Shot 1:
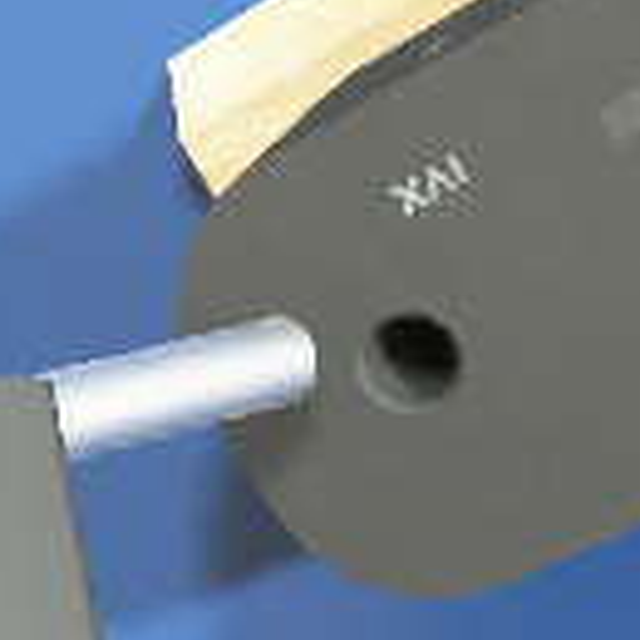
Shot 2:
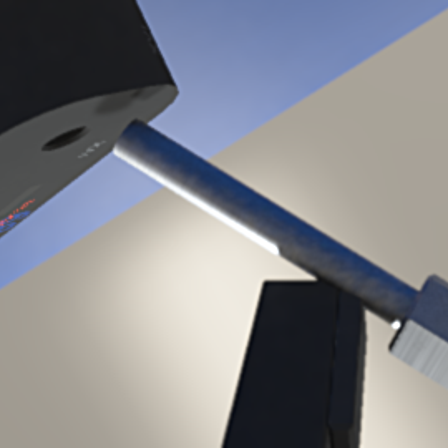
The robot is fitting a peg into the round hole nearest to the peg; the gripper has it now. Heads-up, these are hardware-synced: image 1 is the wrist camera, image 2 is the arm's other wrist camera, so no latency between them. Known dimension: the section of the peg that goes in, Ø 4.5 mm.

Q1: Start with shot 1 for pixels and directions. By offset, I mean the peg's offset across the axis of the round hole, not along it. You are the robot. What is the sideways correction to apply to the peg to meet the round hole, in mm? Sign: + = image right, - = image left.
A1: +6 mm

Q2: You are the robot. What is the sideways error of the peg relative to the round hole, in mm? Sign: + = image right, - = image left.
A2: -6 mm

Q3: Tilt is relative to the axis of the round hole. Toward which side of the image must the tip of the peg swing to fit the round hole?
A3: Left

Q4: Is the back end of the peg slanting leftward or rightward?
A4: It slants leftward.
